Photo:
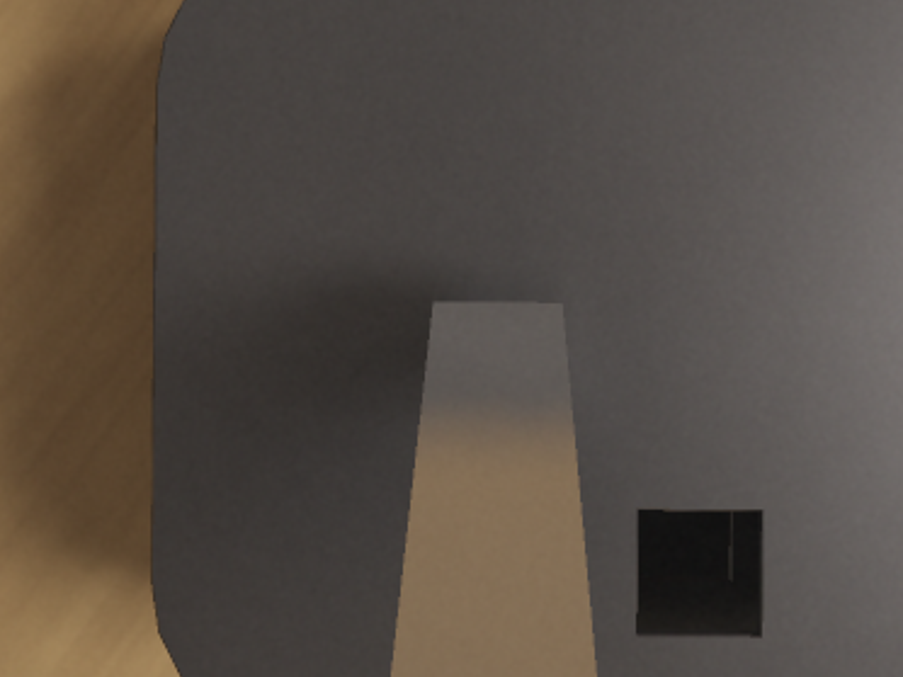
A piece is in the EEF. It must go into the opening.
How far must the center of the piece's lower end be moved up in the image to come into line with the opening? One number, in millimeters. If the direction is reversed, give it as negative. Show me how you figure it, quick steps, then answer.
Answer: Tip at (497, 355), opening at (699, 573)
Gap along the axis ≈ 10.8 mm
Pushed straight in, it lands at (497, 340)
Its miss has a component of 233.0 px up in the image
Scale that way ≈ 8.96 px/mm
Offset = 233.0 / 8.96 = 26.0 mm
Final answer: -26.0
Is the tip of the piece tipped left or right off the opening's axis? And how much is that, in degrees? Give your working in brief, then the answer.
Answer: Tip at (497, 355)
30 mm back along its center line: (495, 540)
If it were straight, that would be at (497, 413)
The difference has a component of 2.1 px left
At about 12.46 px/mm, that's 2.1 / 12.46 = 0.2 mm
Its tail end leans asin(0.2 / 30) = 0° that way
Final answer: 0°
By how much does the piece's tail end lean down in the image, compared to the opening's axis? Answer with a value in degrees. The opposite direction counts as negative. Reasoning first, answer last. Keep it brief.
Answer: Tip at (497, 355)
30 mm back along its center line: (495, 540)
If it were straight, that would be at (497, 413)
The difference has a component of 132.3 px down in the image
At about 12.45 px/mm, that's 132.3 / 12.45 = 10.6 mm
Its tail end leans asin(10.6 / 30) = 21° that way, so its tip points up in the image
Final answer: 21
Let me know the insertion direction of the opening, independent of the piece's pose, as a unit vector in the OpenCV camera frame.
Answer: [0.00, 0.00, 1.00]
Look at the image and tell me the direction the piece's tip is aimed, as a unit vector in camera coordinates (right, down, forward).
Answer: [0.01, -0.36, 0.93]
